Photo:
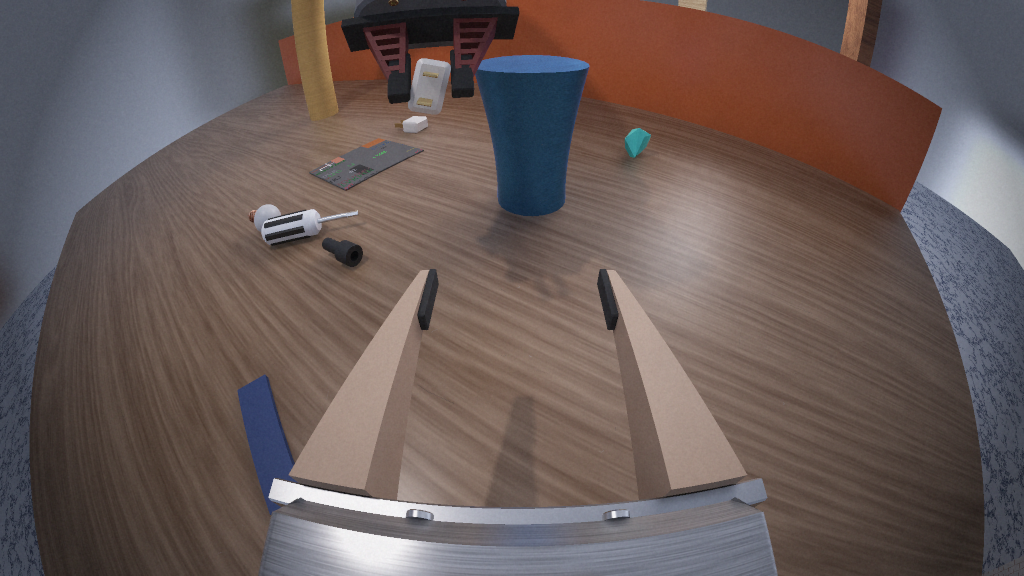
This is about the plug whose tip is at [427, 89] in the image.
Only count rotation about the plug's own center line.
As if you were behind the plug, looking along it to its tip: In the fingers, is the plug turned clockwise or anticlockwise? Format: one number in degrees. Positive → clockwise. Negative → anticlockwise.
-14.8
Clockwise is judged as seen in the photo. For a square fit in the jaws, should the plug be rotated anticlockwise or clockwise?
anticlockwise
